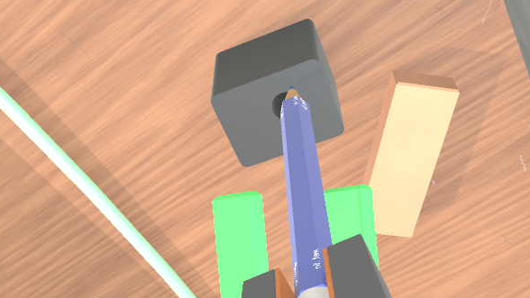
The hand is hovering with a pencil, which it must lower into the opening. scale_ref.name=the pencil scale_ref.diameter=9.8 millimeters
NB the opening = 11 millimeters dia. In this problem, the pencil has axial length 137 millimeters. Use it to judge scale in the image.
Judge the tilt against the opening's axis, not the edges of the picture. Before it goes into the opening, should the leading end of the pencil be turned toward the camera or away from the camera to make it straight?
toward
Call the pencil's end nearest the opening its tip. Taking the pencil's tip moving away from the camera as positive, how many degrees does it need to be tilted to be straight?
-5.2°
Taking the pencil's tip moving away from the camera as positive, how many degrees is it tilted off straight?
5.2°
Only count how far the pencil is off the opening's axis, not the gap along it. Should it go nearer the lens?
No
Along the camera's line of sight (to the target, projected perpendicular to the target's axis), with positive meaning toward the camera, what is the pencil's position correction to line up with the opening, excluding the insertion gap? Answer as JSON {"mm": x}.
{"mm": -7.6}
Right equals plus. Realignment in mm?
-2.1 mm
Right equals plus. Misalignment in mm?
2.1 mm
